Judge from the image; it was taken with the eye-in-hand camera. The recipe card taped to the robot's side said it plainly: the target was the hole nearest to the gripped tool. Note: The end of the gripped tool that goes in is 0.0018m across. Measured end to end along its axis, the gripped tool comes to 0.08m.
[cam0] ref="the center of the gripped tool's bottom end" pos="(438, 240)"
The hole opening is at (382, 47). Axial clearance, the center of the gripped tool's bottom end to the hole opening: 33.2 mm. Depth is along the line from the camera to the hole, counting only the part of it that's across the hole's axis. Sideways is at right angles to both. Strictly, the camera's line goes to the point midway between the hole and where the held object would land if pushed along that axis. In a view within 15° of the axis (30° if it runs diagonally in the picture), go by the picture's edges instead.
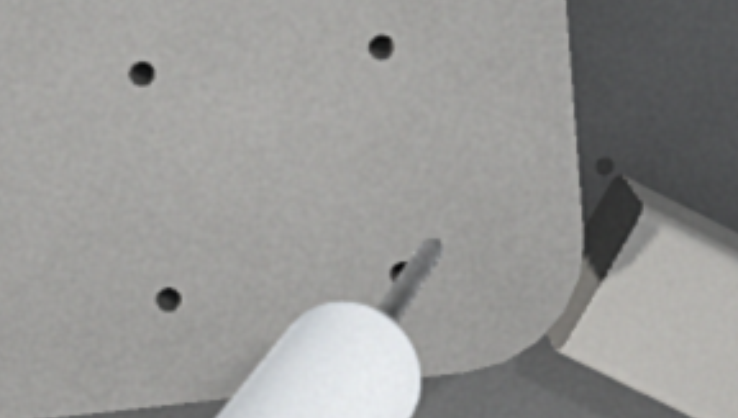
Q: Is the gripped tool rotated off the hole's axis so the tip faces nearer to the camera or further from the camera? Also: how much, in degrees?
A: further, 12°

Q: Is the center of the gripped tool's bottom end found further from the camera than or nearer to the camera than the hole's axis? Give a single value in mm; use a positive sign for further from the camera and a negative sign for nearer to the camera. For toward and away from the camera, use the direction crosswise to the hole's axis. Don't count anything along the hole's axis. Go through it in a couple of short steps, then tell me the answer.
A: Tip at (438, 240), hole at (382, 47)
Gap along the axis ≈ 33.2 mm
Pushed straight in, it lands at (383, 108)
Its miss has a component of 56.1 px further from the camera
Scale that way ≈ 10.32 px/mm
Offset = 56.1 / 10.32 = 5.4 mm
=> +5.4

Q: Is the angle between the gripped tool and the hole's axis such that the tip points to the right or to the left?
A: right
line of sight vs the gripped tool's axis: 20°
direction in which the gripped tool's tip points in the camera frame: [0.32, -0.10, 0.94]
